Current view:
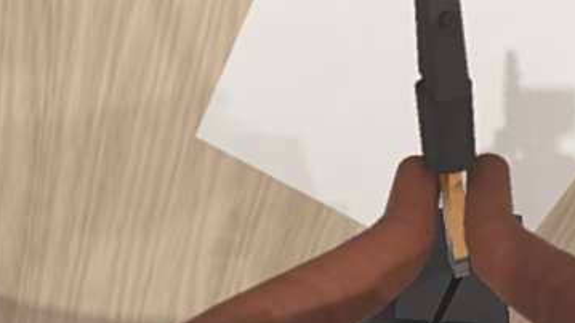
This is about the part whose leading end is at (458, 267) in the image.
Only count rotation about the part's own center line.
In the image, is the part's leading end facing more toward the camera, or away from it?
away
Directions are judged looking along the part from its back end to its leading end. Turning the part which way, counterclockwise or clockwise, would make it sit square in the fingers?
clockwise
